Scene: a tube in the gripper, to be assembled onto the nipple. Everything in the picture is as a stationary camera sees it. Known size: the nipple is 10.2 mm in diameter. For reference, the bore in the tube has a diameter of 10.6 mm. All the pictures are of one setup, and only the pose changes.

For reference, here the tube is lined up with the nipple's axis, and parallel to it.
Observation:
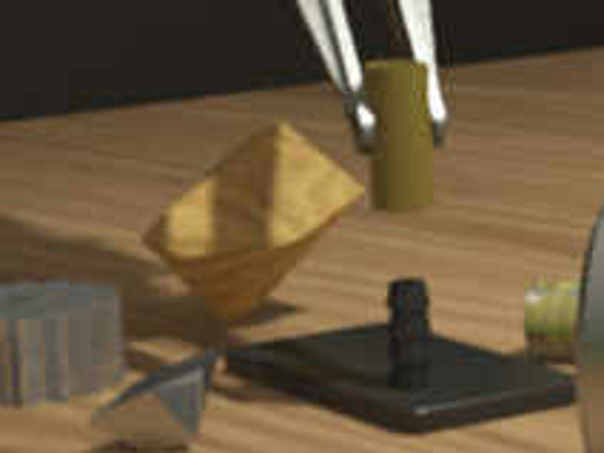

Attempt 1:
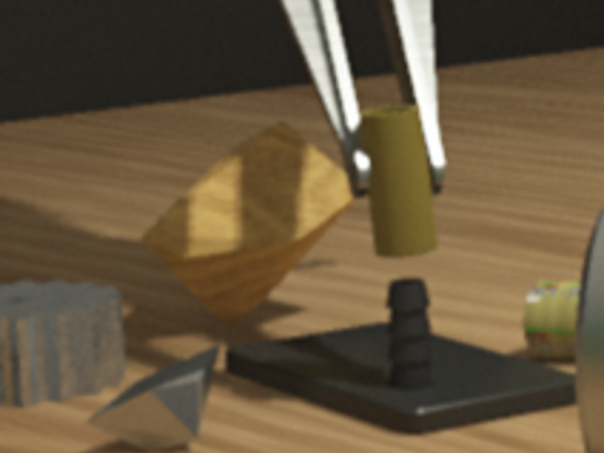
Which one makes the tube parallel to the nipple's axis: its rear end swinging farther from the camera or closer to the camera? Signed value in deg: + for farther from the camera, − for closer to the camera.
0

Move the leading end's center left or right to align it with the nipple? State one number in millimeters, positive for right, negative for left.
-0.2
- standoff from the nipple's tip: 5.9 mm

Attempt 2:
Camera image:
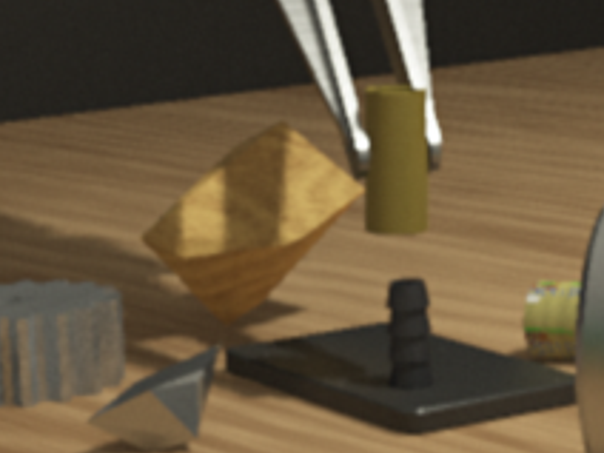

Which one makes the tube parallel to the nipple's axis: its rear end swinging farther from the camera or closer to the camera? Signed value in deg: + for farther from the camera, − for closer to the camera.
-1

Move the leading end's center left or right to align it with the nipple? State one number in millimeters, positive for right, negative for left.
+1.8
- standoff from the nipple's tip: 10.4 mm

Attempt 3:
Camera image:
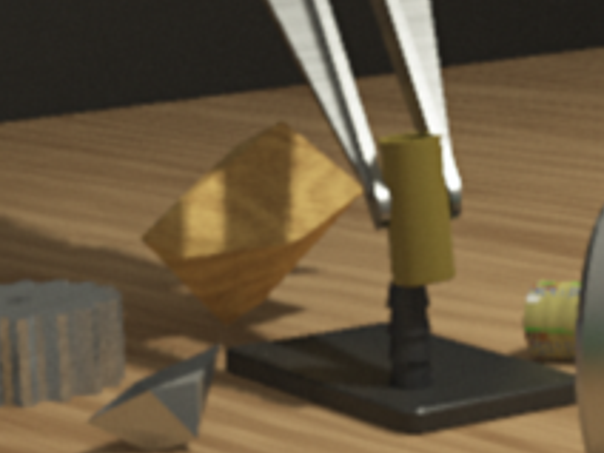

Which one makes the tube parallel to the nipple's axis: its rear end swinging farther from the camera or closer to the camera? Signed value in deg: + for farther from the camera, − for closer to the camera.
+1

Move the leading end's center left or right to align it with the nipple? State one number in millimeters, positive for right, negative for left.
-3.8
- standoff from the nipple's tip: 0.5 mm

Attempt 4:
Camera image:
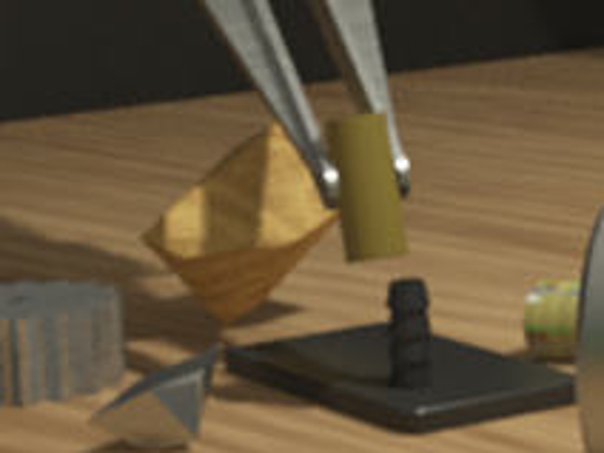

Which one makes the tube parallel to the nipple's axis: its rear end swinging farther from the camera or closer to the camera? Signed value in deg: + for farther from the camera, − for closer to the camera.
-8

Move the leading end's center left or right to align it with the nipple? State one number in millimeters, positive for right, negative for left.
+6.3
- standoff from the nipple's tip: 5.1 mm

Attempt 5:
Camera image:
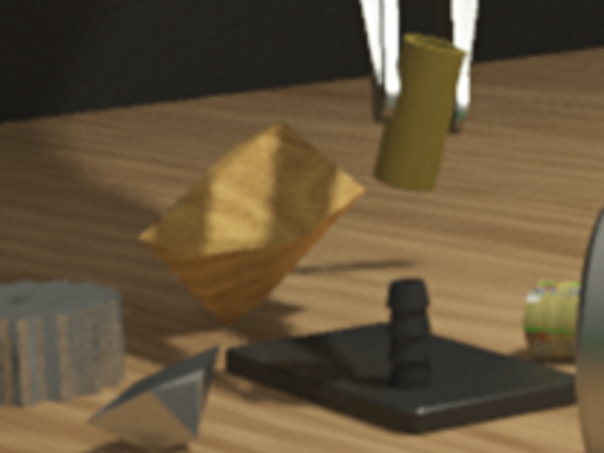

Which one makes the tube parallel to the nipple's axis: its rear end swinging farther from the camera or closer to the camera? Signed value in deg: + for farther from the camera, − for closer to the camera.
+4

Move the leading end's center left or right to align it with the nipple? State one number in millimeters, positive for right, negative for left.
-0.3
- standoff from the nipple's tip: 22.0 mm

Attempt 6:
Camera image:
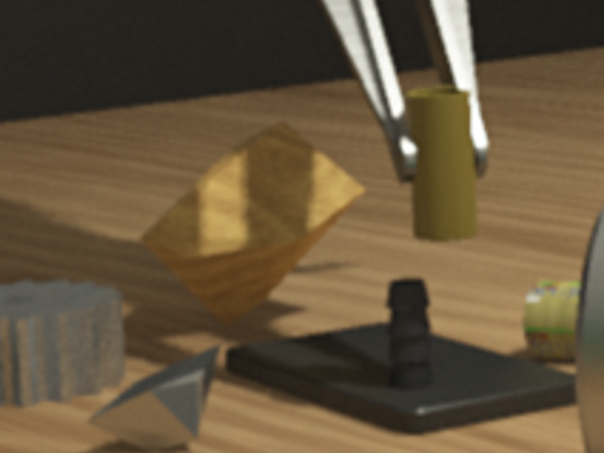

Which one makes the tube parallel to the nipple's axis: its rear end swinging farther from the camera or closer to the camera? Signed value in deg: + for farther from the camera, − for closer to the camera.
+2

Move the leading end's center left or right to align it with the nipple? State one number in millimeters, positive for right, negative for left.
-9.0
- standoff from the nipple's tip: 10.4 mm

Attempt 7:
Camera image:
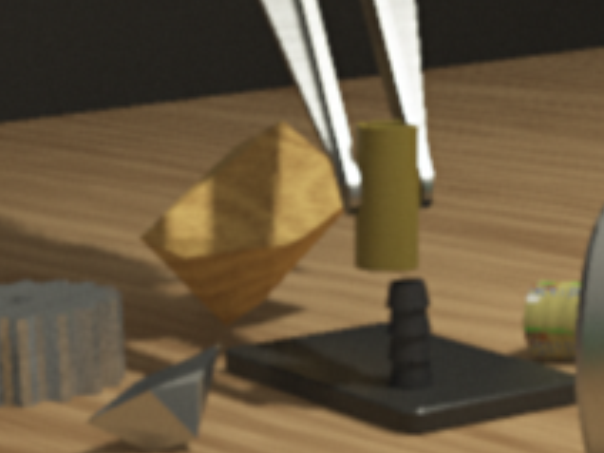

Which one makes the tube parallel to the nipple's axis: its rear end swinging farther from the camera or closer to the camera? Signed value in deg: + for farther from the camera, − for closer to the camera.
-1

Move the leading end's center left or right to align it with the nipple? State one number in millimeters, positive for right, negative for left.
+4.3
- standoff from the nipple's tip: 3.1 mm
